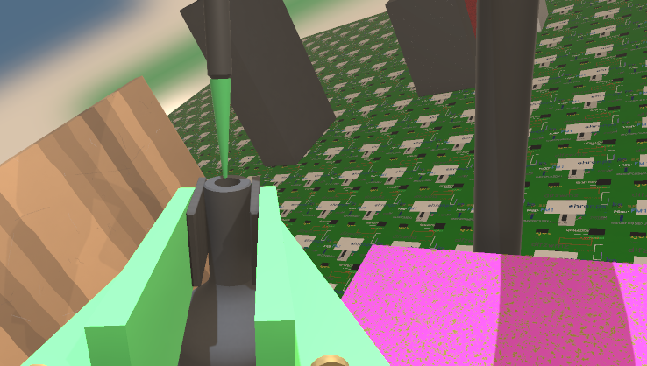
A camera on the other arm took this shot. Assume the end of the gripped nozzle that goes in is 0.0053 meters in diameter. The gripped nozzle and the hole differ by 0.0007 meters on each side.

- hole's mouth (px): (227, 182)
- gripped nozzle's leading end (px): (225, 177)
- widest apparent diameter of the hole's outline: 26 px
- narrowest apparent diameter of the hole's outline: 9 px
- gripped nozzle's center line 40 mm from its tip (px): (217, 18)
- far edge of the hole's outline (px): (227, 177)
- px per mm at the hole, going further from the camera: 1.3
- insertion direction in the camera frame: [0.02, 0.96, 0.28]
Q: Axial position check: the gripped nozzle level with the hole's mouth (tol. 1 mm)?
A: yes
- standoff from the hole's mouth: 0 mm
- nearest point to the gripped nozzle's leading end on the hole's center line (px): (227, 181)
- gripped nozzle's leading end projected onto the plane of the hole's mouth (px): (225, 178)
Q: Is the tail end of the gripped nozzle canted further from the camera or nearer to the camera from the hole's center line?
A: further
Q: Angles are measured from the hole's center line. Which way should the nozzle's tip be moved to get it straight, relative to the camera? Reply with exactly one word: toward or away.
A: away
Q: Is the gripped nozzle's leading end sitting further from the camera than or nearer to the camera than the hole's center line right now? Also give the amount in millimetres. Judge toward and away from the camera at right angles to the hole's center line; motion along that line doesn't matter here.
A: further, 3 mm
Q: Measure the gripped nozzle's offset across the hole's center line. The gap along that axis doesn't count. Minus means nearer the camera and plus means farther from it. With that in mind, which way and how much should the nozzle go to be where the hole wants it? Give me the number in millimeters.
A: -3 mm
